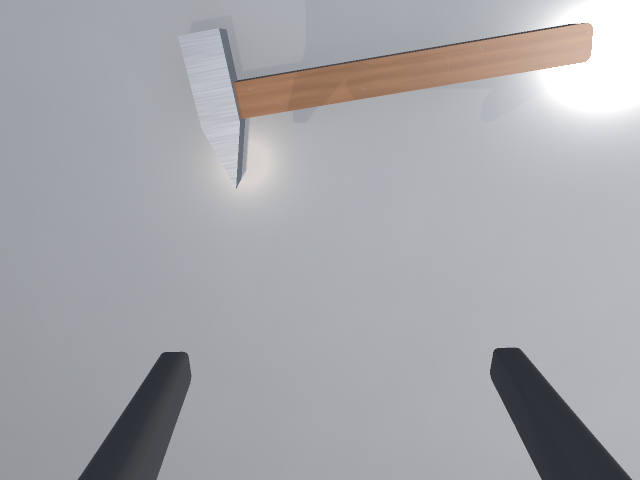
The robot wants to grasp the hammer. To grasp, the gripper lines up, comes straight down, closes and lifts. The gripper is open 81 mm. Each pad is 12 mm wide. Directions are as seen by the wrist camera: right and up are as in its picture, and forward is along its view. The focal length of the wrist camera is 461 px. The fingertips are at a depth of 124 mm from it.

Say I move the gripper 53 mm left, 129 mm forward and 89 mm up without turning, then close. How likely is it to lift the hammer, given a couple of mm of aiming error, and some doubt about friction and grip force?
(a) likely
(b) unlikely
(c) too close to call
a

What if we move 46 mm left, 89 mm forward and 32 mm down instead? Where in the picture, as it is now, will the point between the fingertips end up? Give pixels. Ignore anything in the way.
(233, 381)
